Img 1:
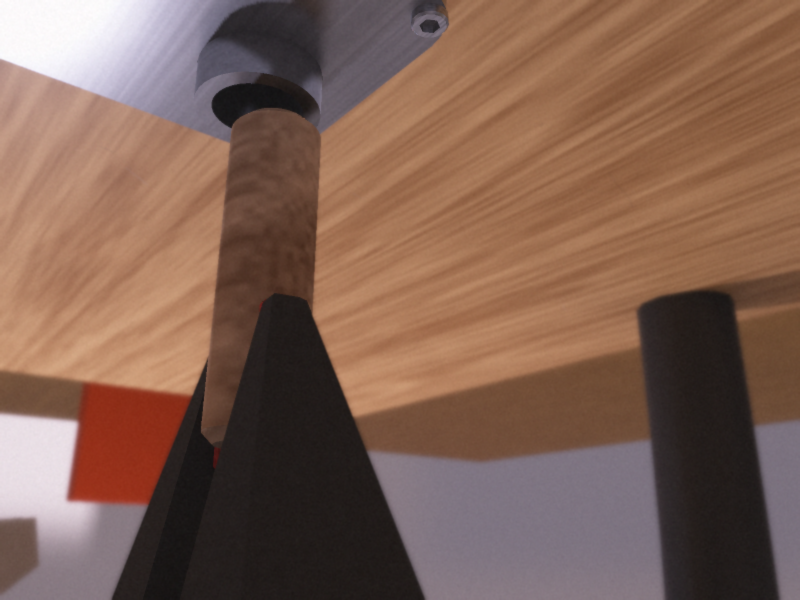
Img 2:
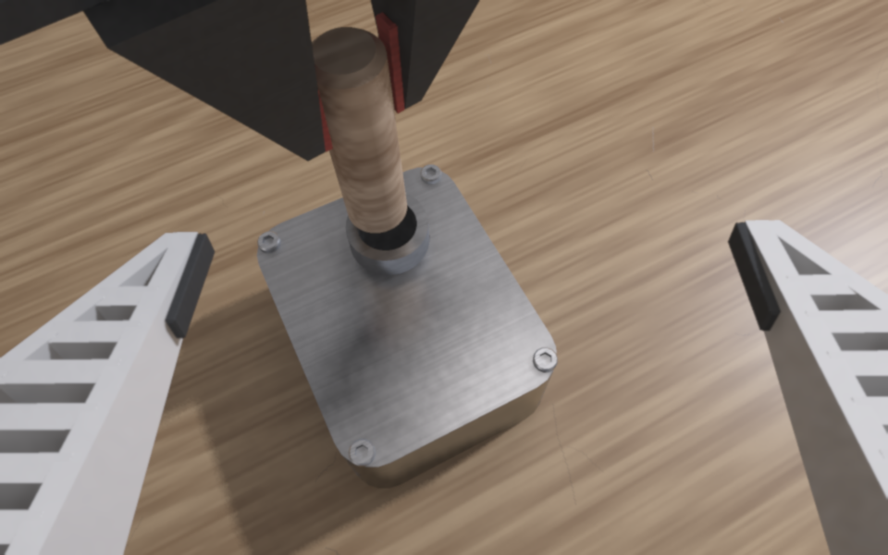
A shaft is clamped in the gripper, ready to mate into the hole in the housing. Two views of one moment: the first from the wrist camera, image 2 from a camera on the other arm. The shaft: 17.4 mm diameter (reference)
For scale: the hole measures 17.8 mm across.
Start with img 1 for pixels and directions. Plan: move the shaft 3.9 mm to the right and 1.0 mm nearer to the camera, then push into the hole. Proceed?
No. That move goes the wrong way. Move the shaft 3.9 mm to the left and 1.0 mm nearer to the camera. Then slide it straight in.

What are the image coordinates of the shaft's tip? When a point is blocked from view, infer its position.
(277, 128)

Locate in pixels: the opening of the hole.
(258, 111)

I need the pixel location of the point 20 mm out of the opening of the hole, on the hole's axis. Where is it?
(251, 202)

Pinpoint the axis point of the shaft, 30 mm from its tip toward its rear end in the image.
(266, 267)

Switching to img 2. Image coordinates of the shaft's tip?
(377, 210)

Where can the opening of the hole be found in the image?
(387, 224)

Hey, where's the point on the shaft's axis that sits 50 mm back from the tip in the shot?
(352, 91)

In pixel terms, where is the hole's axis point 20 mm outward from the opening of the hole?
(380, 184)

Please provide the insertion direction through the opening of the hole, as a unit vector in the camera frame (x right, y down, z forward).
[0.01, 0.46, 0.89]

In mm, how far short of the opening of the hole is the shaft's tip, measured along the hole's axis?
2.7 mm

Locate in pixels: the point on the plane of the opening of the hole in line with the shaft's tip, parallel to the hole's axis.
(378, 215)

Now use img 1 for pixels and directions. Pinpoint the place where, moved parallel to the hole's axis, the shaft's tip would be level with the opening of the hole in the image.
(277, 116)
